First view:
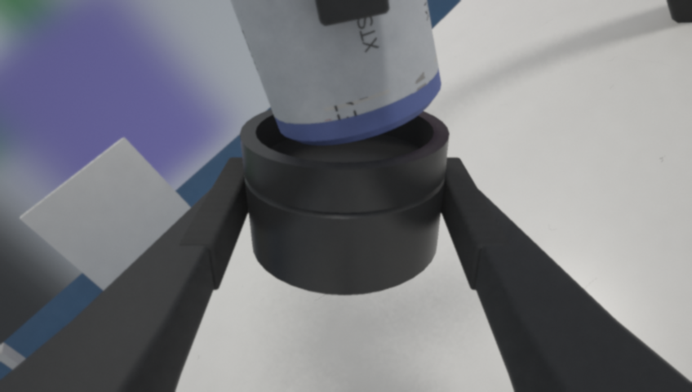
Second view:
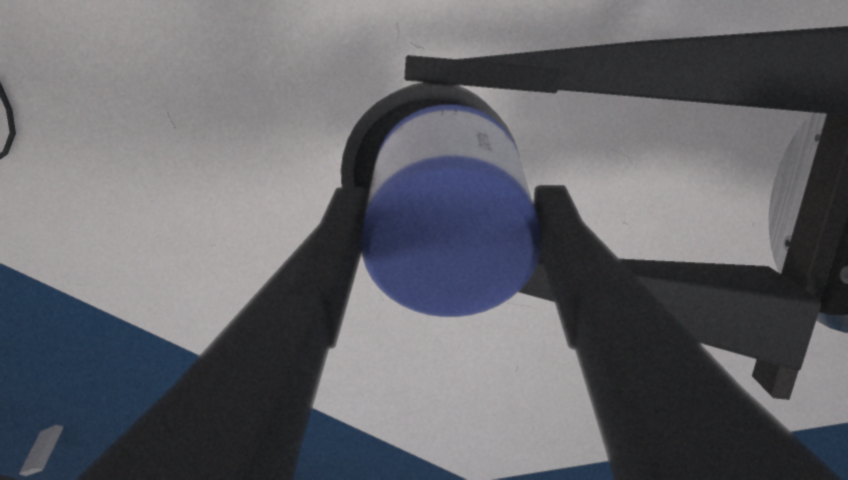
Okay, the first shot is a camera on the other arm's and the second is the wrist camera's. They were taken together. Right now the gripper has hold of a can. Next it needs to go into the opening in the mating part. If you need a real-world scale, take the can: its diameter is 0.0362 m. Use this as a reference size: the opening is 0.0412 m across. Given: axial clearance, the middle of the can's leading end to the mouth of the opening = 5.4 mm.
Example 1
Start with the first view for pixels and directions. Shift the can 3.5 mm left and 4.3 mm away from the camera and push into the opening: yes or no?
No. Tilt the can's back end 16° right and 3° away from the camera, pivoting on its leading end. Then make that move, and push it straight in.
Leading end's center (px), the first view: [360, 110]
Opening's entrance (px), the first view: [344, 127]
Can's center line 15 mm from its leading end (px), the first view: [341, 42]
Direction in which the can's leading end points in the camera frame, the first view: [0.27, 0.84, 0.47]
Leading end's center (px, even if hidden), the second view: [447, 170]
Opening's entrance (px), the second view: [430, 177]
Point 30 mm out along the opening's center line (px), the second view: [425, 205]
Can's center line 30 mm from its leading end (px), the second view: [450, 234]
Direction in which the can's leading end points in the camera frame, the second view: [0.02, -0.54, 0.84]
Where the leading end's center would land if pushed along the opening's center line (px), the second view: [447, 166]
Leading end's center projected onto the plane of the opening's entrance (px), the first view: [359, 133]
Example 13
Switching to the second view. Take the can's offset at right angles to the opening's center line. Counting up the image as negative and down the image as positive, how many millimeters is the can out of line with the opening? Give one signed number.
-3.1 mm
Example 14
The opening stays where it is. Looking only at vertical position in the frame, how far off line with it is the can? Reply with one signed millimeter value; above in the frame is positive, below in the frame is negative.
+3.1 mm
